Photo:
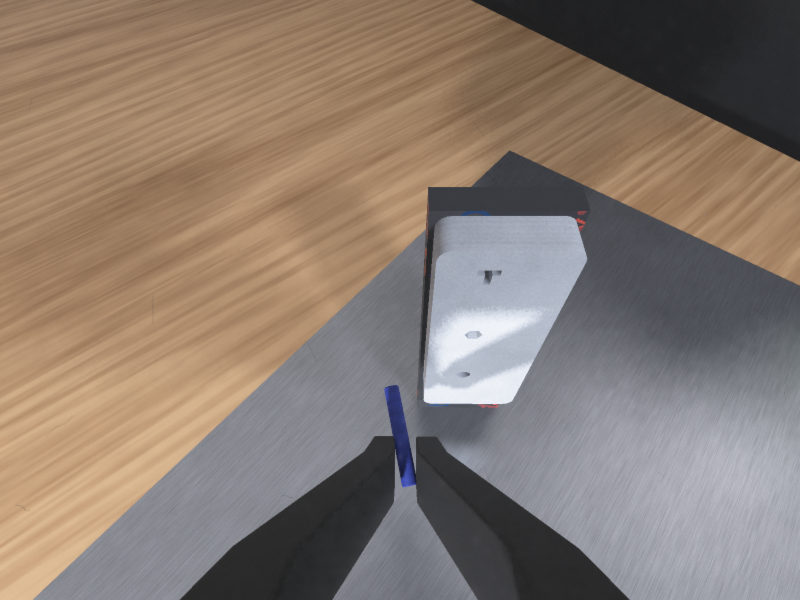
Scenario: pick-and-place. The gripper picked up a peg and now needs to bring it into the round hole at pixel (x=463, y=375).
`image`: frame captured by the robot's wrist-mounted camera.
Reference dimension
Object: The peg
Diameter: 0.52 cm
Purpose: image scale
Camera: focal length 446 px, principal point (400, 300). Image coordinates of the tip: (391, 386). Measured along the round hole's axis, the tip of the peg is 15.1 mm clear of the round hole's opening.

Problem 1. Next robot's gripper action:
Swing the peg's tail end 10.8 degrees to the left and 12.9 degrees nearer to the camera, pivoting on its tip. Shift the peg 28 mm to the right and 25 mm further from the camera. Then push it straight in.

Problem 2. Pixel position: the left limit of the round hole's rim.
(456, 375)

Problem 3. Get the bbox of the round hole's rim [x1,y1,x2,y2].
[456, 372, 469, 377]

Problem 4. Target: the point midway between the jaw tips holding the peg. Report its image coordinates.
(405, 460)

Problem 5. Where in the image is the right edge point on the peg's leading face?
(398, 385)

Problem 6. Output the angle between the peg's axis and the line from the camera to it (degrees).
79.1 degrees

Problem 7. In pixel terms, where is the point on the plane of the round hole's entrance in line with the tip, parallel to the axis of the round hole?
(391, 348)
